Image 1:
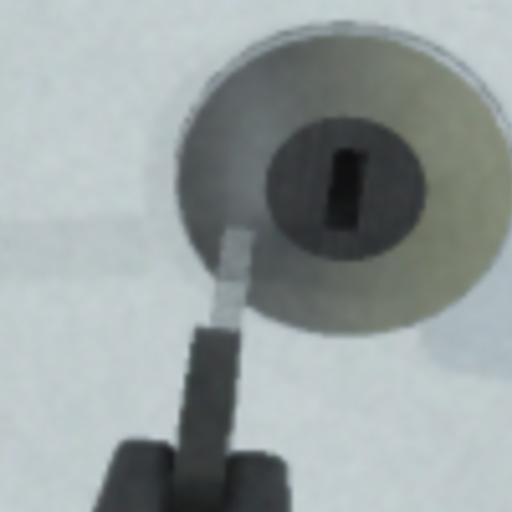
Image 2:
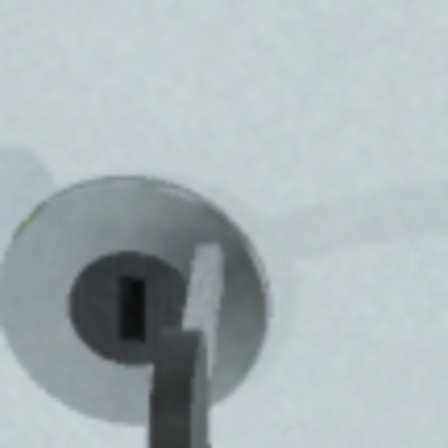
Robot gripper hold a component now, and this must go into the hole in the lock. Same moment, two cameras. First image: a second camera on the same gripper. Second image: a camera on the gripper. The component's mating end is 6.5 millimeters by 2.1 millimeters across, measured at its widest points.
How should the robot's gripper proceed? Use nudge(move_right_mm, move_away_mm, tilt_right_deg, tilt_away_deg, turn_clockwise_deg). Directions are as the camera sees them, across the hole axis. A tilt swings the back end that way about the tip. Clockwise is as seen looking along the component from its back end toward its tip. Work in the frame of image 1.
nudge(7.9, -5.2, 0, 0, 2)
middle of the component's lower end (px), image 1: (238, 239)
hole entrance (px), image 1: (345, 189)
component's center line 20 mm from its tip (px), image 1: (219, 367)
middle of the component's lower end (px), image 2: (211, 262)
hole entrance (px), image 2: (131, 309)
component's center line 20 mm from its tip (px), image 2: (195, 364)
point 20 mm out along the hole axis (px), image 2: (108, 414)
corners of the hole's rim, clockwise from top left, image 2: (118, 276), (145, 277), (145, 342), (118, 340)
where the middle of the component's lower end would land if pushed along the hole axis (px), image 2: (211, 262)
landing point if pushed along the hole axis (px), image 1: (238, 238)
